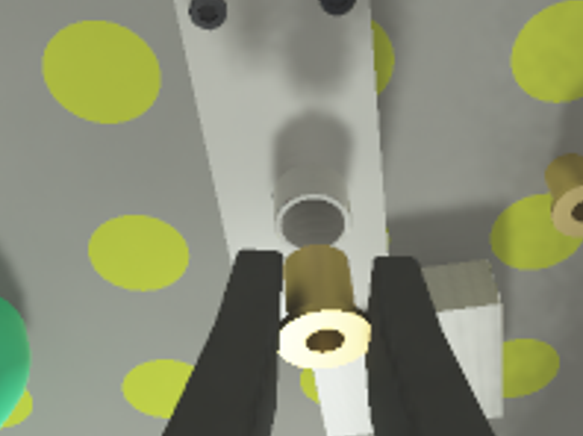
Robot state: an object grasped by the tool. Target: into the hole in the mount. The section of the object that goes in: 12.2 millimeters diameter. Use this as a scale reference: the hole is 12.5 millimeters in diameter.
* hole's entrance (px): (312, 224)
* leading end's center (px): (315, 266)
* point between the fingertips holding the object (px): (324, 301)
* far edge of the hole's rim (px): (314, 249)
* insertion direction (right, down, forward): [-0.06, -0.62, 0.78]
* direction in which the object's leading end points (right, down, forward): [-0.11, -0.73, 0.67]
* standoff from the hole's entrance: 12 mm
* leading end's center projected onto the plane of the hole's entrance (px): (313, 225)
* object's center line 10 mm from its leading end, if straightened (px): (318, 304)

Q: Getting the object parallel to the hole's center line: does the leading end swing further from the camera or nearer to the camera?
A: further

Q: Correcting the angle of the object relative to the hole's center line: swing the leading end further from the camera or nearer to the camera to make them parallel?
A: further

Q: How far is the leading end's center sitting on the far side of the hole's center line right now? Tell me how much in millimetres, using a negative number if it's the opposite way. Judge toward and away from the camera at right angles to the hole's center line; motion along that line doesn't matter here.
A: 0
